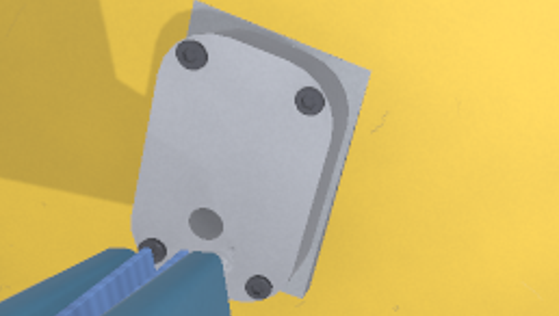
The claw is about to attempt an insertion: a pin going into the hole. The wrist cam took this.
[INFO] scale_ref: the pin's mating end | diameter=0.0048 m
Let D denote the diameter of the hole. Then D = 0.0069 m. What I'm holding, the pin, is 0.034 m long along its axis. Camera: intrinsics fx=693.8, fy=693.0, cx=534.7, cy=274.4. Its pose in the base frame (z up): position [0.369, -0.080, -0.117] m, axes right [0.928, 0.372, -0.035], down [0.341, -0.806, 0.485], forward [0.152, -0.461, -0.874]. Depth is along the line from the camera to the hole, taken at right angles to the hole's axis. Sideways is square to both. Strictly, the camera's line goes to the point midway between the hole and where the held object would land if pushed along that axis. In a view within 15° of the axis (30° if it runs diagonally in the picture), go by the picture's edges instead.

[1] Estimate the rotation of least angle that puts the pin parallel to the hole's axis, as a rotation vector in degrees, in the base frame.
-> [-2, 0, 0]
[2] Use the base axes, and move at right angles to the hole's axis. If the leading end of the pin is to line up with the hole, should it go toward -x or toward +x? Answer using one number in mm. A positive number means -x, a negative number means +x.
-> 6.8
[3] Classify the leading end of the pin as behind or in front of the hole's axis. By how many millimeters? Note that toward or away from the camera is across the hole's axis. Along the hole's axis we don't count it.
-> 1.4 mm in front
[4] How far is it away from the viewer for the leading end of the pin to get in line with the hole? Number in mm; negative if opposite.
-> 1.4
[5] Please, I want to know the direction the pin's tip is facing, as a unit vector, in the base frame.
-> [0.00, -0.06, -1.00]
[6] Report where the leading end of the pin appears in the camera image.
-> (234, 248)
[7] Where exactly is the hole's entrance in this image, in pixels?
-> (206, 224)
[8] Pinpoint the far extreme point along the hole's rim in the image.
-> (194, 233)
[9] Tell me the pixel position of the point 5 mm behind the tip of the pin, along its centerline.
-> (224, 258)
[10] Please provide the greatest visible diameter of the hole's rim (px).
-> 36
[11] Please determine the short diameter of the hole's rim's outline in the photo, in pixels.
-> 30
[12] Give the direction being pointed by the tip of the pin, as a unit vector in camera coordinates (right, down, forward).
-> [0.01, -0.43, 0.90]
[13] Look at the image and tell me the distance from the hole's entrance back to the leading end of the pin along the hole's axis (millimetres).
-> 1.2
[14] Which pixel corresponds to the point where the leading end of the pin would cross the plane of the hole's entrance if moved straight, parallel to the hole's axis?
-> (237, 246)
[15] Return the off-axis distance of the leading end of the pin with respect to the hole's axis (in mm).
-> 7.3
